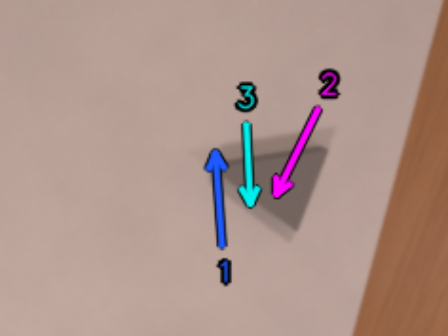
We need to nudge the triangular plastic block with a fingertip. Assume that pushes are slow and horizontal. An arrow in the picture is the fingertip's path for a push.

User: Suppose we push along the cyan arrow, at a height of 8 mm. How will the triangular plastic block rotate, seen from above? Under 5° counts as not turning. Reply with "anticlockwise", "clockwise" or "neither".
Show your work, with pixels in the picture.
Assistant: The push goes from (246, 124) to (250, 204).
In the picture, it goes mostly down.
The center of mass is at (276, 181).
The push's line passes left of the center of mass.
Pushing down, left of the center of mass, turns it counterclockwise.
Answer: anticlockwise
